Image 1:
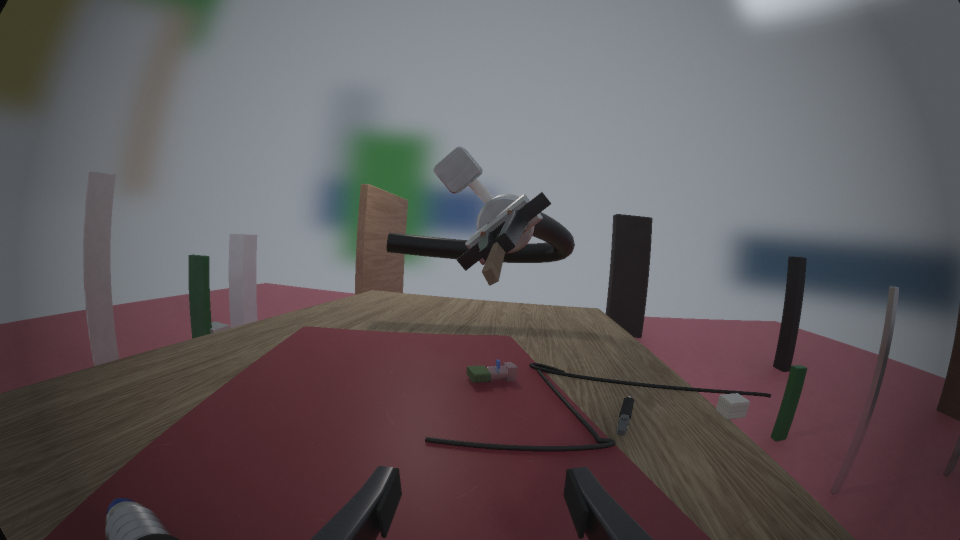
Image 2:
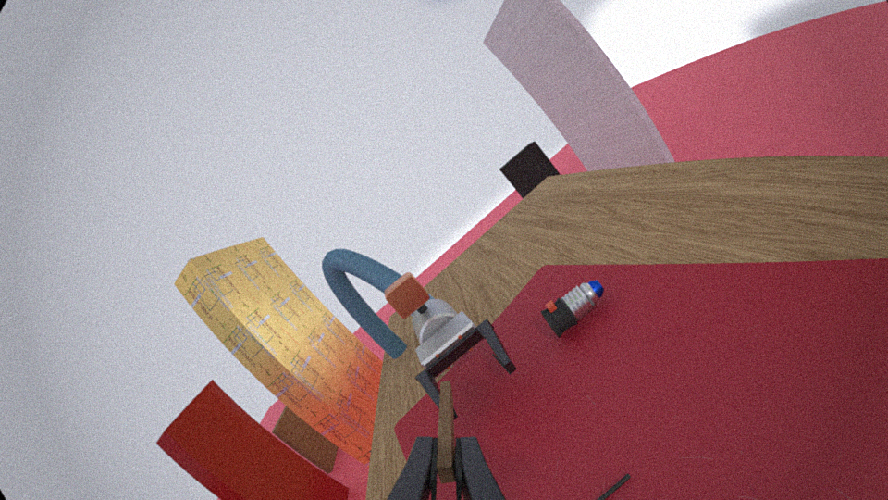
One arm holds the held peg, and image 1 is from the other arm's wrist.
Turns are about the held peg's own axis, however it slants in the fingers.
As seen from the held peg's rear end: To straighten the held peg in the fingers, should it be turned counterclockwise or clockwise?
clockwise
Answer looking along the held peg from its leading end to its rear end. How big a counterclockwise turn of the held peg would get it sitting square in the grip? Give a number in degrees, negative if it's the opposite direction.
11
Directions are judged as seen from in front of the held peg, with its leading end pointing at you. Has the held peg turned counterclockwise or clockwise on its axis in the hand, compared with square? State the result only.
clockwise
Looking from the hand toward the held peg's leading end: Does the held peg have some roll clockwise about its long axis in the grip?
no
